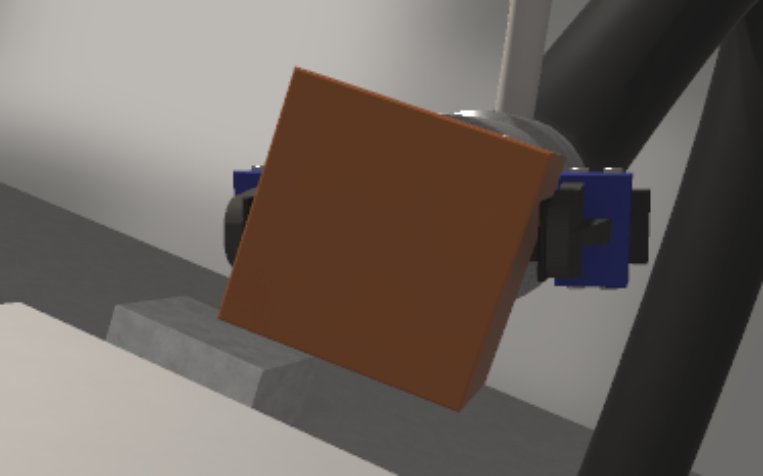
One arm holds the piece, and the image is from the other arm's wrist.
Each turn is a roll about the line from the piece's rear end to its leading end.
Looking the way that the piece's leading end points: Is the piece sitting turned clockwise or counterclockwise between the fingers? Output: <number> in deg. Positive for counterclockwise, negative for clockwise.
+18

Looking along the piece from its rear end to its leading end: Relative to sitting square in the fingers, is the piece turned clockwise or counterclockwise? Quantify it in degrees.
Counterclockwise, 18°

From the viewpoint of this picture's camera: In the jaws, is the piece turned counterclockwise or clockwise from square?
Clockwise

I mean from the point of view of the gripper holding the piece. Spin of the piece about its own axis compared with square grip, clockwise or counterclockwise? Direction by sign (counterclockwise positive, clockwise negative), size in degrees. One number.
+18
